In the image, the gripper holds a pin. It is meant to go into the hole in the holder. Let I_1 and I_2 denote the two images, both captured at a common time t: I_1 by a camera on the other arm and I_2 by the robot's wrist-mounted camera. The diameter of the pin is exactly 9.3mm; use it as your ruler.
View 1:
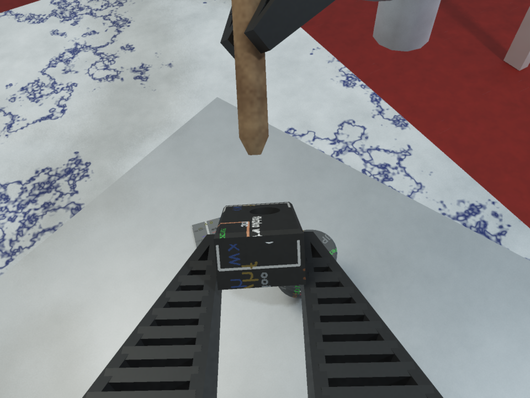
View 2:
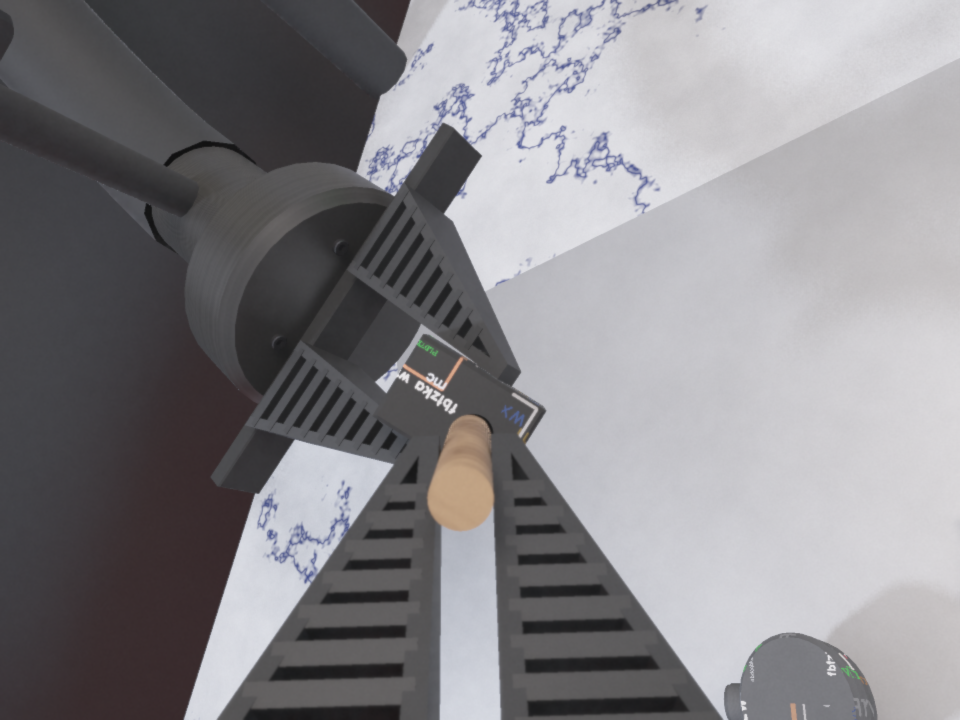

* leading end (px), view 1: [254, 154]
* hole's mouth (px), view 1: [264, 210]
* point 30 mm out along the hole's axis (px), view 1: [259, 117]
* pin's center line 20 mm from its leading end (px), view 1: [251, 89]
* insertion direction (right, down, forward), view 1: [0.06, 0.98, 0.21]
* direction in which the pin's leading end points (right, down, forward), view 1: [0.05, 0.98, 0.17]
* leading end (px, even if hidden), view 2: [469, 432]
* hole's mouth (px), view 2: [473, 434]
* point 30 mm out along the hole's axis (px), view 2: [467, 451]
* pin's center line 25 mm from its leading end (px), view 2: [467, 451]
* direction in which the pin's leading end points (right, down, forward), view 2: [0.01, -0.05, 1.00]
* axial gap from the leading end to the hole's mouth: 18.7 mm
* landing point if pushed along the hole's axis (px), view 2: [473, 423]
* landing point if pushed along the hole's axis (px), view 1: [258, 212]
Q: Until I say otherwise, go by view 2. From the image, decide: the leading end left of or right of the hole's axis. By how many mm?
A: 0.1 mm left
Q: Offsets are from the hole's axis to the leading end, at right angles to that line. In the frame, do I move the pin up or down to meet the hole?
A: down
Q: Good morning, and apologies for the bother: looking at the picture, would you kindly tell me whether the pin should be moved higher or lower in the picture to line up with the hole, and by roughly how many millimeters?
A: Lower, by 2.6 mm
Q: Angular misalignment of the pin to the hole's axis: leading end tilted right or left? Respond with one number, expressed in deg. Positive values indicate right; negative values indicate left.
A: -1
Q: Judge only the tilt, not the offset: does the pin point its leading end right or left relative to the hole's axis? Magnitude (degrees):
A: 1° left
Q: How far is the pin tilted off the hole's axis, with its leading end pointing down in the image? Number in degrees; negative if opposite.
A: -2
